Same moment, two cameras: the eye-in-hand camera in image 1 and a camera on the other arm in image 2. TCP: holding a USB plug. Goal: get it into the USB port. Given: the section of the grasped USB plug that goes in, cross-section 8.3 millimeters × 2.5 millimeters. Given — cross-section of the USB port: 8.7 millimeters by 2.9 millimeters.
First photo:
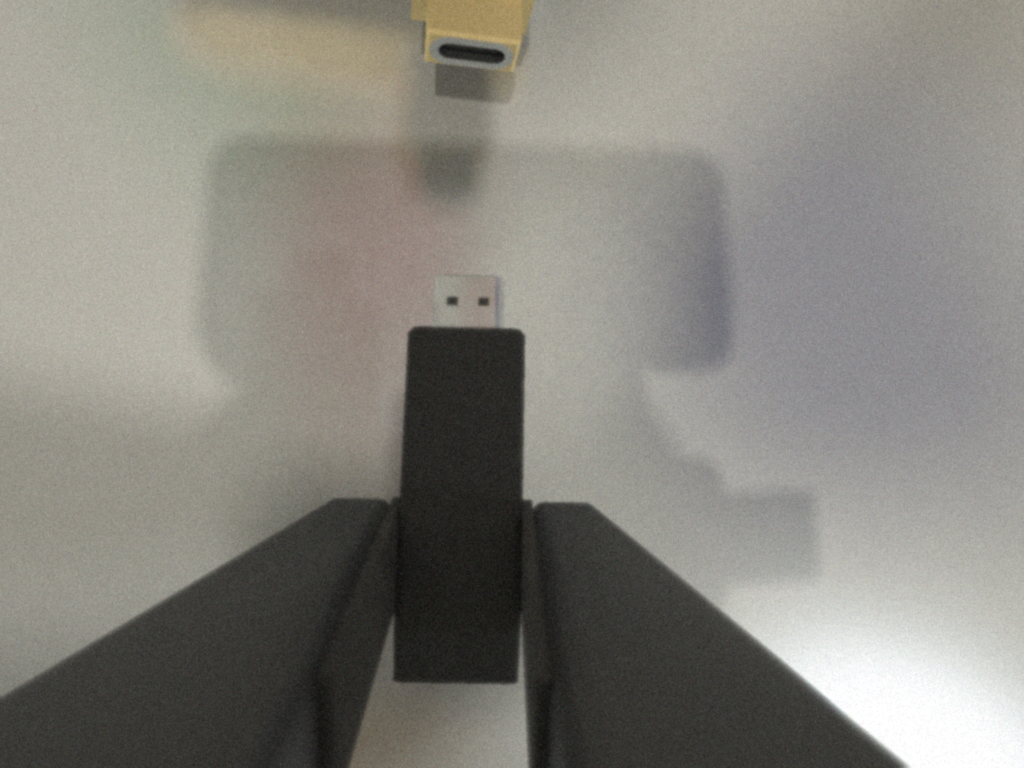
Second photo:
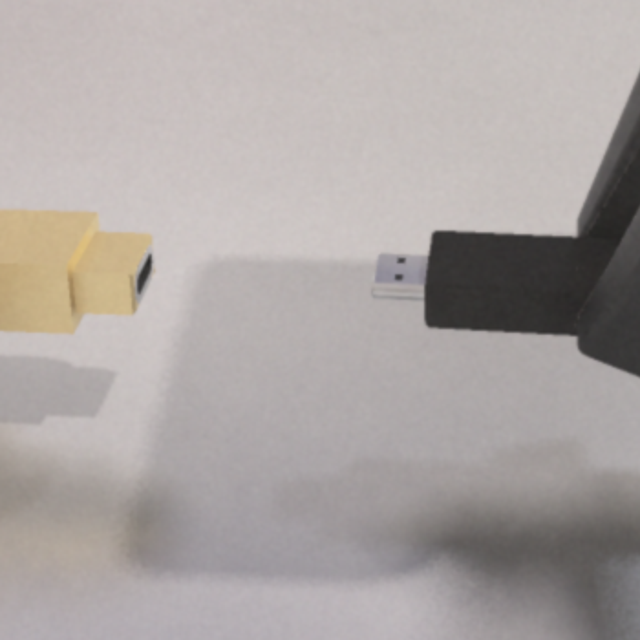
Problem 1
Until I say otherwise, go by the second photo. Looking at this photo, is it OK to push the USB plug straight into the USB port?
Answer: Not yet. Roll the USB plug 9 degrees clockwise, as seen from its rear end. Move the USB plug 0.8 mm toward the bottom of the picture. Then slide it straight in.
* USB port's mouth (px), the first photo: (471, 53)
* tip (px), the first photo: (469, 277)
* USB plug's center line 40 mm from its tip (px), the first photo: (458, 631)
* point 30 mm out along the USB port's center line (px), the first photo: (466, 273)
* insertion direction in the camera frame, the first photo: [0.01, -0.98, 0.20]
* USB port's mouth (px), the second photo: (144, 273)
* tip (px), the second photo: (374, 275)
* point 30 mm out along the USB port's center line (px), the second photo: (368, 281)
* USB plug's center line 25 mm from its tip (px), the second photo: (568, 285)
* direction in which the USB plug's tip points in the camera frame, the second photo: [-0.99, -0.04, 0.14]
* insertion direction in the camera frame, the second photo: [-0.99, -0.02, 0.14]
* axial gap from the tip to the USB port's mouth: 30.9 mm
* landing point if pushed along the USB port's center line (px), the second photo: (144, 267)
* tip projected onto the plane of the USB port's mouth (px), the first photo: (474, 49)
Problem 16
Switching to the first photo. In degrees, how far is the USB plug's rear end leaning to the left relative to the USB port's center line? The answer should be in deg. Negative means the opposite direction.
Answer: 0
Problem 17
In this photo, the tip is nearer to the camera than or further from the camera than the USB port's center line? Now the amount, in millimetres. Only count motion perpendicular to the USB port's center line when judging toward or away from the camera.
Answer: nearer, 0.8 mm
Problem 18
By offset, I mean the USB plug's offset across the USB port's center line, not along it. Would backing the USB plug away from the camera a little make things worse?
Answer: No
